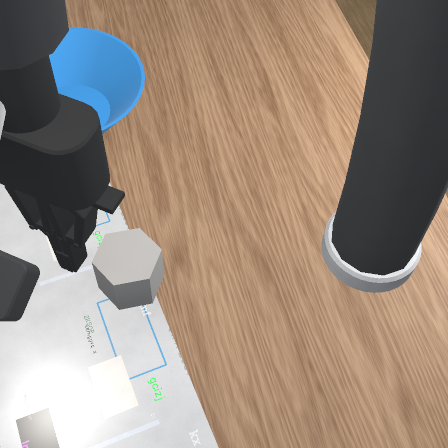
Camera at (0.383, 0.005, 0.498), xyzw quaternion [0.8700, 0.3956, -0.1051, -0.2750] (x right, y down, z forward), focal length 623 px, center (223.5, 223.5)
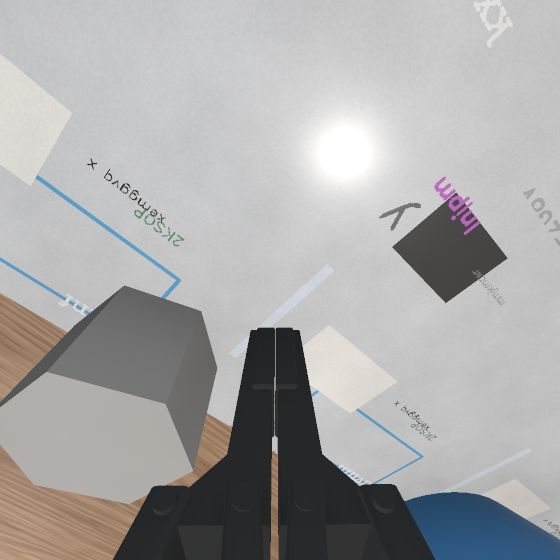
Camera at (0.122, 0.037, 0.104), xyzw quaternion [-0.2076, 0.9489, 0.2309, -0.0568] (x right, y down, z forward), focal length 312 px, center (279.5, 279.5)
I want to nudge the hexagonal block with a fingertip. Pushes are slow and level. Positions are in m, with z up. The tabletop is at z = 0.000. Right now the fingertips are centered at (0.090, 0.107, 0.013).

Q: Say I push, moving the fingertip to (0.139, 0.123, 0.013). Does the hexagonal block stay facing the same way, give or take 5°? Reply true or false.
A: false

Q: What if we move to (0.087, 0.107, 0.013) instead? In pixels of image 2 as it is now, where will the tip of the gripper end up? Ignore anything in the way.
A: (283, 354)

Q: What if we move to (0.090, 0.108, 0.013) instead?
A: (274, 351)
